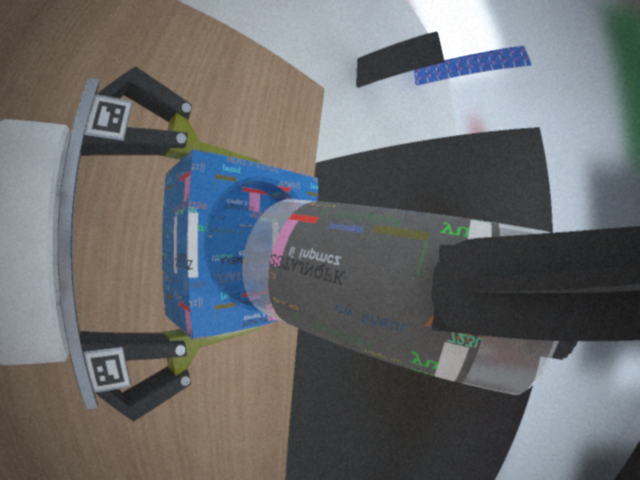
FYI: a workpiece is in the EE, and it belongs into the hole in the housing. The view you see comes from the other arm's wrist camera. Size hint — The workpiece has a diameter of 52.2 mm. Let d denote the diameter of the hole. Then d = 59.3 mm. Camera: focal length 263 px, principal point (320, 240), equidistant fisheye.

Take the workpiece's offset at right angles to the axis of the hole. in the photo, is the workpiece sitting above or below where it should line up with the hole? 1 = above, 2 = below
2
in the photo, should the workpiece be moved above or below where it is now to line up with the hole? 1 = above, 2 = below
1
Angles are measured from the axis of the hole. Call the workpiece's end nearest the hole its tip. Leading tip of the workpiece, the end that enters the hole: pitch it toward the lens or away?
Away
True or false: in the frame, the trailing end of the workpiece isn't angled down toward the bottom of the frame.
False
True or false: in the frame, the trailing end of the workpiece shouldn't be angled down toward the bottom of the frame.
True
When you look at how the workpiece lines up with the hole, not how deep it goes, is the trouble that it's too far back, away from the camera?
Yes
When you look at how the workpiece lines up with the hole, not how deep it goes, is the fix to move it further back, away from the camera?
No
